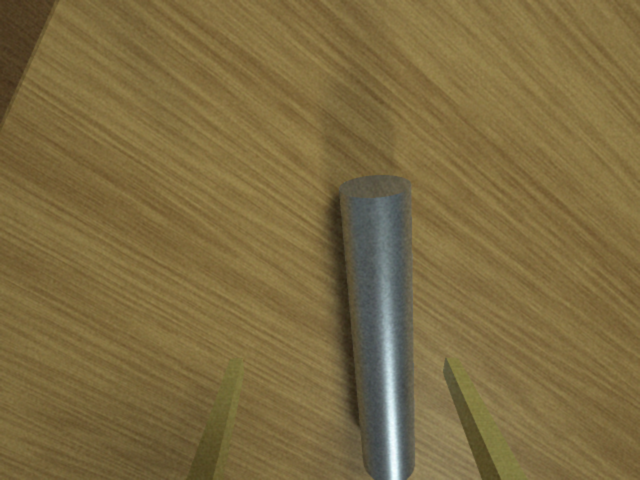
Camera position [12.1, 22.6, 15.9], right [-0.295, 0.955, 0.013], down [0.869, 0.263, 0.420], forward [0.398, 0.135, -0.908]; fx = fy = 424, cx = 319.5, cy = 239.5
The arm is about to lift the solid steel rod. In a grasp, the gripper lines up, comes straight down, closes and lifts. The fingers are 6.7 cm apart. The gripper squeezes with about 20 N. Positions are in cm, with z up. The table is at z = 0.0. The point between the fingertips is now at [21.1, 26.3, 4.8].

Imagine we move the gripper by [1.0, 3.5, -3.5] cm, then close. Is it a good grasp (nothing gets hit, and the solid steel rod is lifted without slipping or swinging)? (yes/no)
yes
